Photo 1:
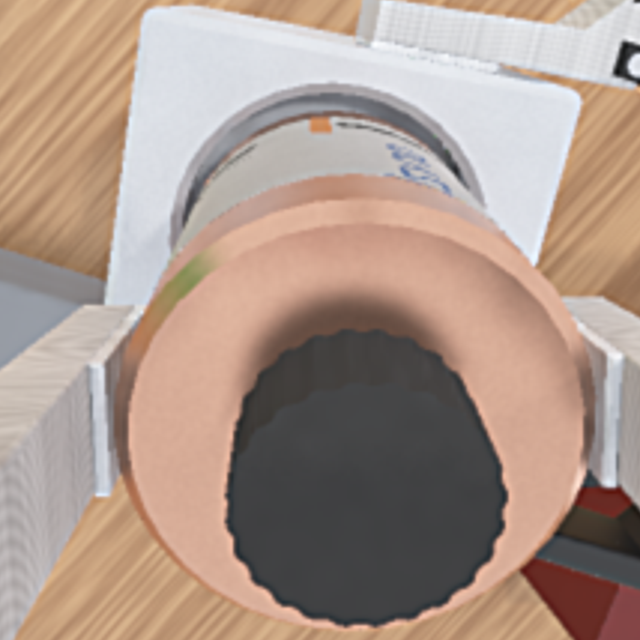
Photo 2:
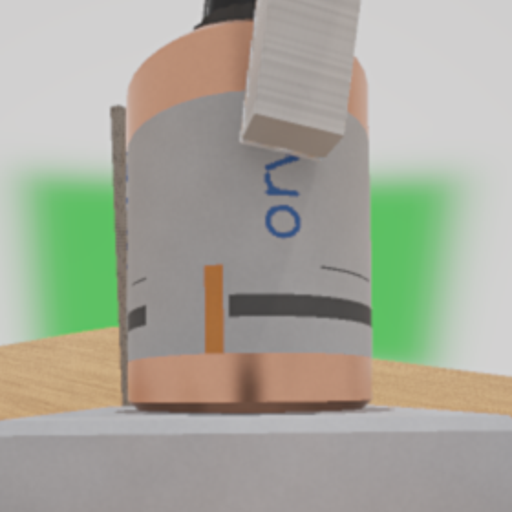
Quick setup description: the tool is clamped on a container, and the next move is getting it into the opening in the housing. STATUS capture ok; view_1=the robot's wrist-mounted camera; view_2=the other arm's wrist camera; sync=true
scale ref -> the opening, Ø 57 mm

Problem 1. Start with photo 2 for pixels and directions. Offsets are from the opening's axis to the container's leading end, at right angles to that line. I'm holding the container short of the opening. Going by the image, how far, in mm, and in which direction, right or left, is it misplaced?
0.8 mm, left
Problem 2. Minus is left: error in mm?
-0.8 mm
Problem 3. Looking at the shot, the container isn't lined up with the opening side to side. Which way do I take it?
Right
